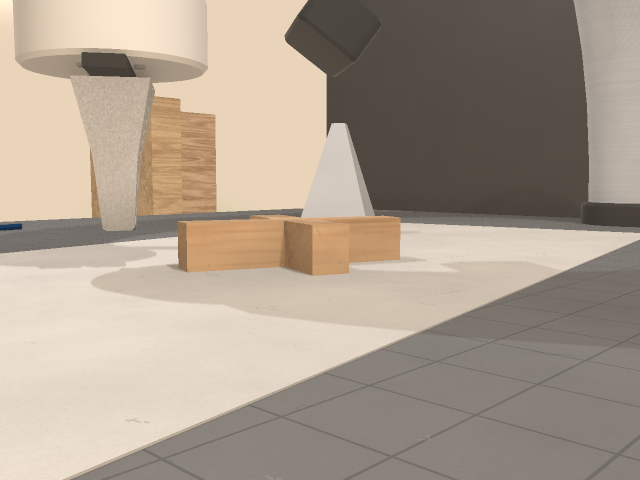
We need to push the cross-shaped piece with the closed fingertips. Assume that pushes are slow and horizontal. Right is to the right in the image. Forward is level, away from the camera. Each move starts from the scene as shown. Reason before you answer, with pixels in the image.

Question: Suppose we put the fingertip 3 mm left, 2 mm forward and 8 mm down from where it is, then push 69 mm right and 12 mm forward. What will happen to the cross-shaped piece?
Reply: Center of mass: (294, 241)
Path: (114, 246) to (263, 243)
The line of the push goes through the center of mass.
The fingertip meets that side 75° from head-on, so it slides along it, and the force ends up right of the center of mass.
That turns it counterclockwise.
Answer: It slides, and turns counterclockwise by about 5° (seen from above).

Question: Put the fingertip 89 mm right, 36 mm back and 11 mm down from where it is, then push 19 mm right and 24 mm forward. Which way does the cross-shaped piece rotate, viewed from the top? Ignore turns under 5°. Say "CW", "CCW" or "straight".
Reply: Center of mass: (294, 241)
Path: (310, 264) to (352, 257)
Looking along the push, its line passes 40 mm right of the center of mass.
Pushing on the right turns it counterclockwise.
Answer: CCW

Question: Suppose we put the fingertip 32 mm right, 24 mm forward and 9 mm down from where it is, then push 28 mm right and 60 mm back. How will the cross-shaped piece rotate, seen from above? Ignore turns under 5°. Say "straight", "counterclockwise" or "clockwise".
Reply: Center of mass: (294, 241)
Path: (198, 244) to (239, 259)
Looking along the push, its line passes 41 mm right of the center of mass.
Pushing on the right turns it counterclockwise.
Answer: counterclockwise

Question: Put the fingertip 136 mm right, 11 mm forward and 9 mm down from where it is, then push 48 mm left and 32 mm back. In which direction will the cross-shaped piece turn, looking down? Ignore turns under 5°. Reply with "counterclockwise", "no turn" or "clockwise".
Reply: Center of mass: (294, 241)
Path: (407, 247) to (306, 255)
Looking along the push, its line passes 35 mm left of the center of mass.
Pushing on the left turns it clockwise.
Answer: clockwise

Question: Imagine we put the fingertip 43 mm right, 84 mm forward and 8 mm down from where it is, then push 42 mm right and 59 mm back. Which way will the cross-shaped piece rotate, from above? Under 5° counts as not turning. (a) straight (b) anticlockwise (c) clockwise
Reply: Center of mass: (294, 241)
Path: (234, 232) to (302, 241)
Looking along the push, its line passes 8 mm left of the center of mass.
Pushing on the left turns it clockwise.
Answer: c

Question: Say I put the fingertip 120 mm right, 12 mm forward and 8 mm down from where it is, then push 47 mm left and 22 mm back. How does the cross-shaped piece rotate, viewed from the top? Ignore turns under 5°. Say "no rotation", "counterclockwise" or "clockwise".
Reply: Center of mass: (294, 241)
Path: (375, 243) to (276, 248)
Looking along the push, its line passes 21 mm left of the center of mass.
Pushing on the left turns it clockwise.
Answer: clockwise
